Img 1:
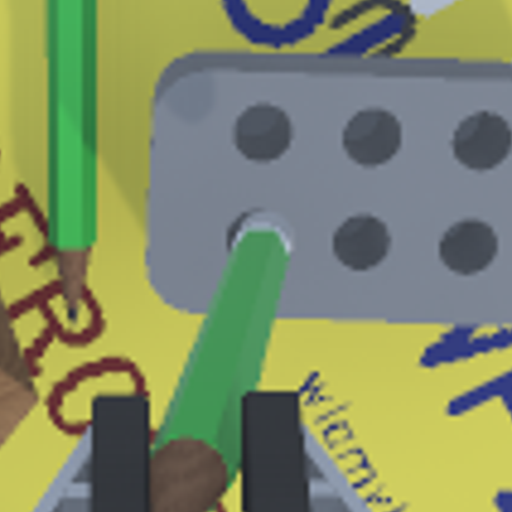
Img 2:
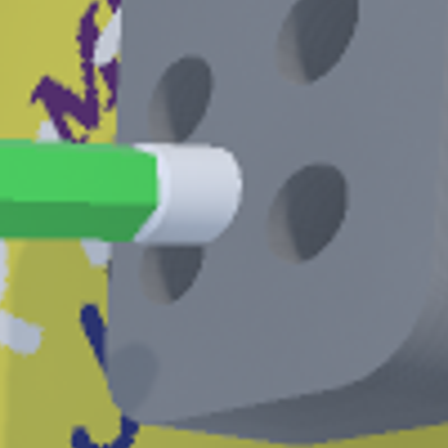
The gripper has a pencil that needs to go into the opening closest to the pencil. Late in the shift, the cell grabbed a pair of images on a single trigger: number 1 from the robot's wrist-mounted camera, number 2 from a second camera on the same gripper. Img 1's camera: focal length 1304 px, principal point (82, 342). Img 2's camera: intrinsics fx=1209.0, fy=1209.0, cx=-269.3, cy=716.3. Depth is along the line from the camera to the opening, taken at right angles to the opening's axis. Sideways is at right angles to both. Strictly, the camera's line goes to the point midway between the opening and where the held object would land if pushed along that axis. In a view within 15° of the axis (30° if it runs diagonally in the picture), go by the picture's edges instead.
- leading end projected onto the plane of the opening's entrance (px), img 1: (261, 221)
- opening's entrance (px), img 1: (255, 238)

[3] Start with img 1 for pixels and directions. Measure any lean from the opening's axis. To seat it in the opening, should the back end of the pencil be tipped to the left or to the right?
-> right

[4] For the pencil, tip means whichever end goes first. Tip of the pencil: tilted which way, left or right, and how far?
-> 8.1° to the right
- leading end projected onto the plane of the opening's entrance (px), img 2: (281, 214)
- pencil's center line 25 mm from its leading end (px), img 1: (252, 278)
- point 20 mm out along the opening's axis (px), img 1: (264, 272)
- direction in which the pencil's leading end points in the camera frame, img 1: [0.21, -0.31, 0.93]
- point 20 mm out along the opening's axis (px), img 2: (159, 174)
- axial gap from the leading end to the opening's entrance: 10 mm
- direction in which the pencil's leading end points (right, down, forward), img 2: [0.90, -0.15, 0.41]
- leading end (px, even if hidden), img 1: (265, 236)
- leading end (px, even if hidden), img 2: (212, 196)

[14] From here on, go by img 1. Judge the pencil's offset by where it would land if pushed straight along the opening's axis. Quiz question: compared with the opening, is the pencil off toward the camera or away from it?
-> Toward it

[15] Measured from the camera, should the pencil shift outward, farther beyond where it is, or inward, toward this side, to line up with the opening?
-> Outward
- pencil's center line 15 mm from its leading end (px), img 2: (96, 192)
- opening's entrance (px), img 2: (305, 214)

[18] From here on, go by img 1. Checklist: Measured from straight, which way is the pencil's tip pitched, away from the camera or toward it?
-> The tip is pitched 3.7° away from the camera.

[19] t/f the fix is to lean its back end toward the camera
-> false
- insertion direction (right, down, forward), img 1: [0.06, -0.34, 0.94]
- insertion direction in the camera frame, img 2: [0.90, 0.00, 0.44]
